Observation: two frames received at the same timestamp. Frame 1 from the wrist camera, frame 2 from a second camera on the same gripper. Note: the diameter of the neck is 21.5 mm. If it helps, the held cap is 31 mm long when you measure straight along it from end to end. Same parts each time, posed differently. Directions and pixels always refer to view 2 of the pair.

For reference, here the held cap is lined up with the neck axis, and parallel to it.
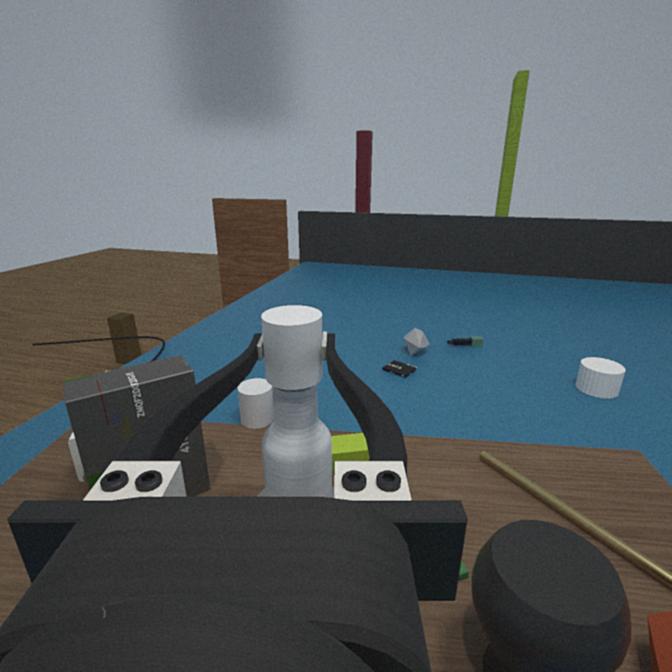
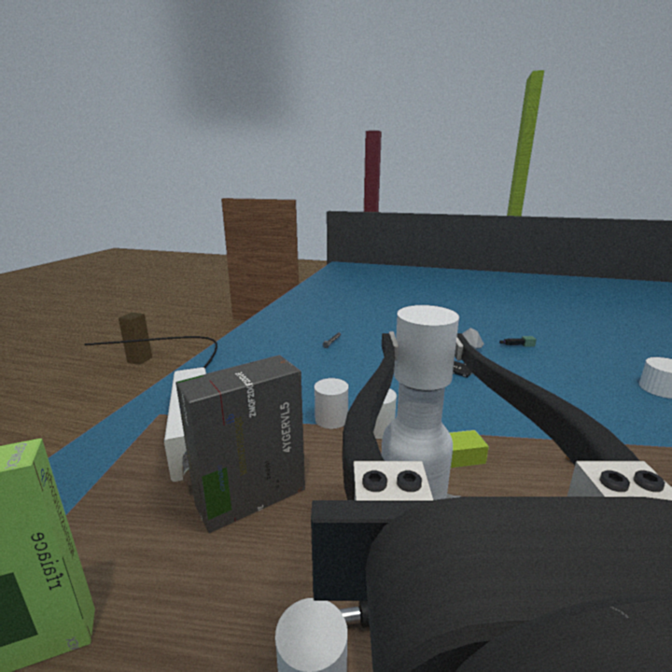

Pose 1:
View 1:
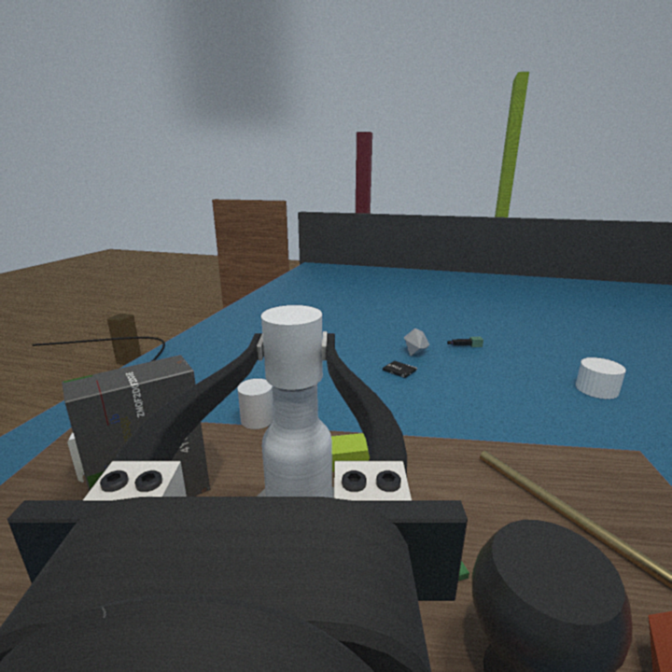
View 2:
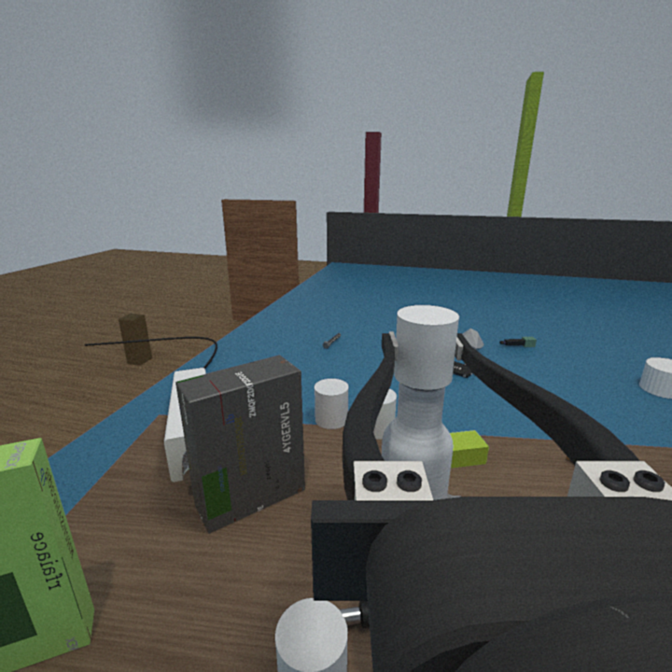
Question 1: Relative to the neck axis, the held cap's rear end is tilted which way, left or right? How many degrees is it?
0.2° left
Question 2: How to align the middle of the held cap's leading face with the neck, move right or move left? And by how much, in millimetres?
0.0 mm

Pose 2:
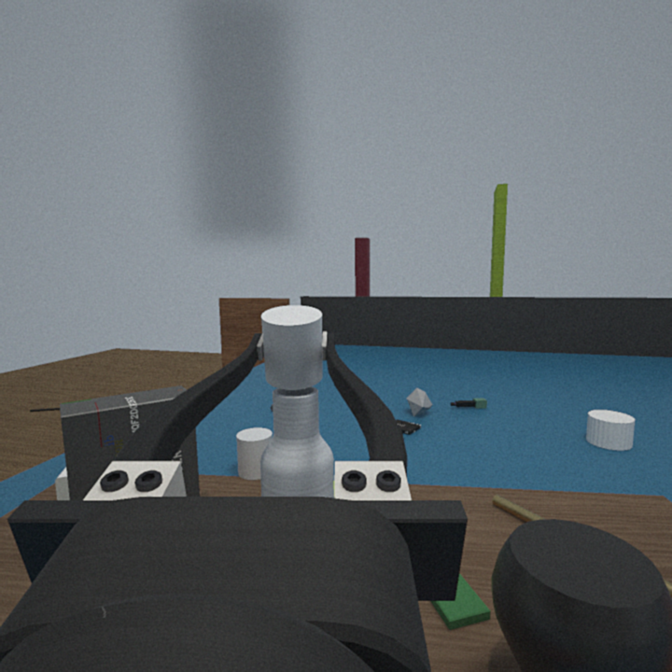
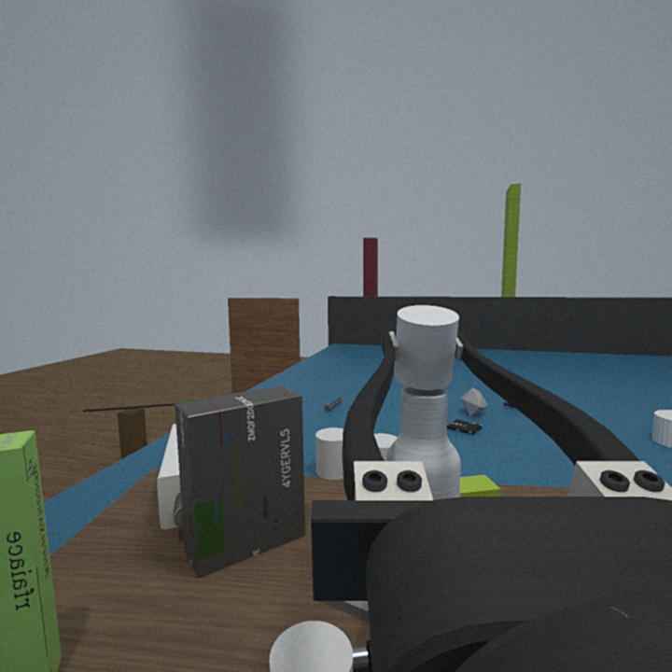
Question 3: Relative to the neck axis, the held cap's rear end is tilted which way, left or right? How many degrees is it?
3.4° right
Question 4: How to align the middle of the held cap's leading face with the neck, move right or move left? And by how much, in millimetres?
0.9 mm right

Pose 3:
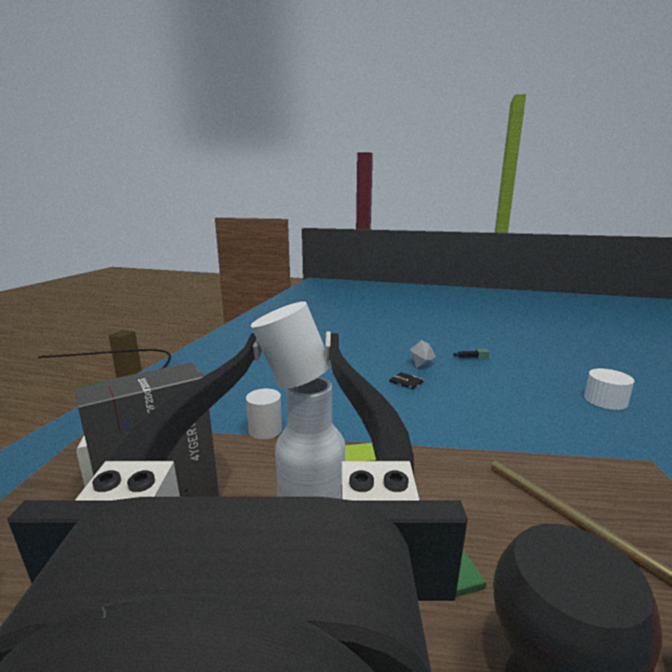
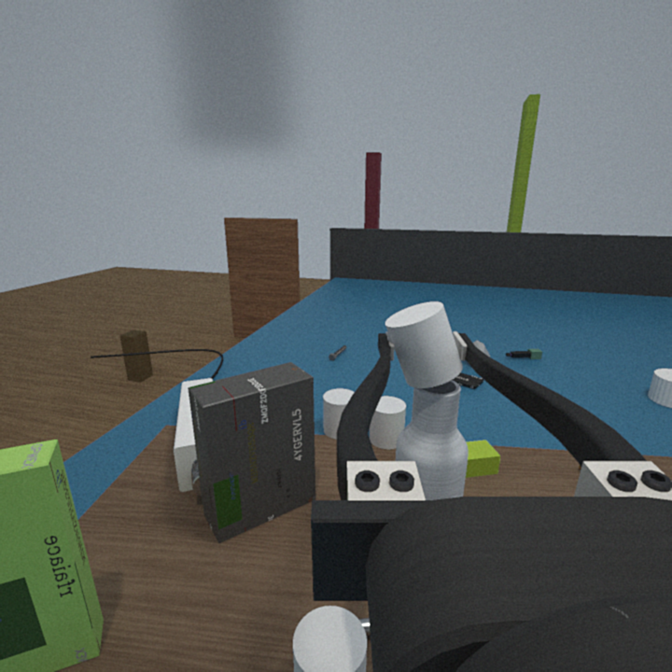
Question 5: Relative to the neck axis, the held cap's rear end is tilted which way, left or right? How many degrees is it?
21.1° left
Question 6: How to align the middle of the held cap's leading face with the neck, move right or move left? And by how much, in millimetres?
1.8 mm right

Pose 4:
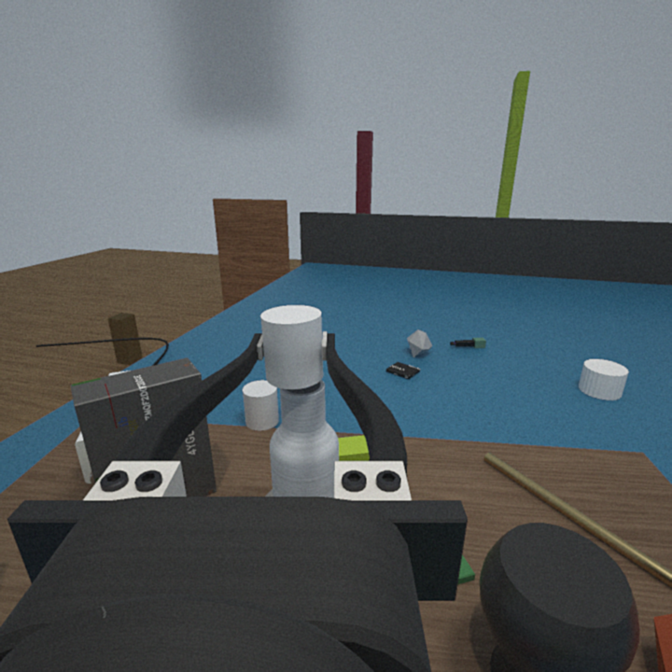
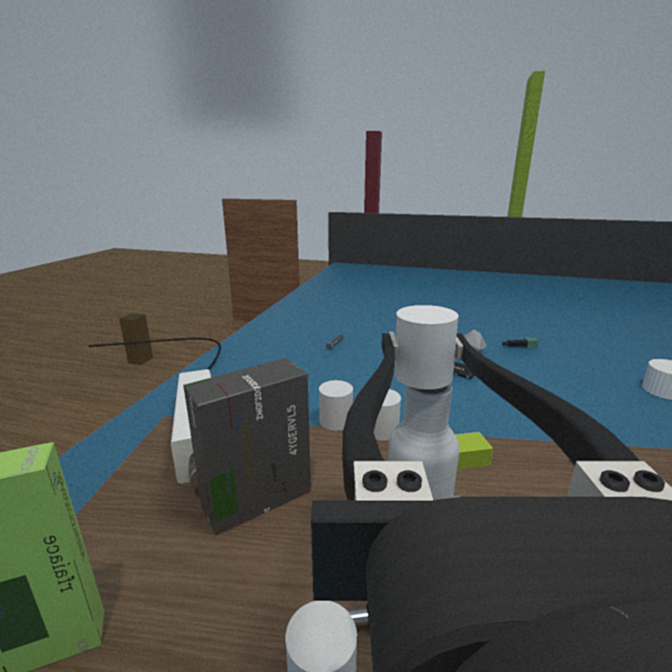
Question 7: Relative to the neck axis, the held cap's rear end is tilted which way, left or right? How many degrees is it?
1.4° left
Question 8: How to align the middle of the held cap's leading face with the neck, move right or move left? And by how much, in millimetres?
3.0 mm right
